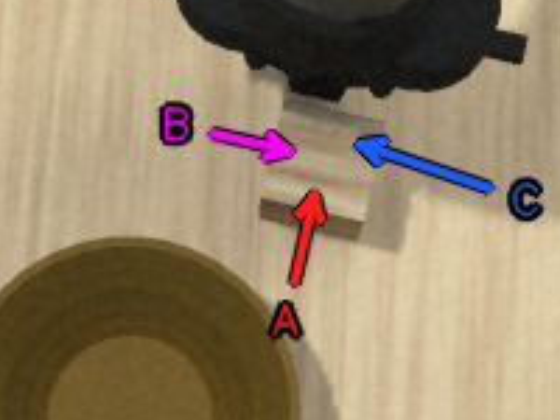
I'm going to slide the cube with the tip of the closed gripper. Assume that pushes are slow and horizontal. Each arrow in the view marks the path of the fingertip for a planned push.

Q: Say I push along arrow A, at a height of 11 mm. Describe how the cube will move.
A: It slides along with almost no turn.
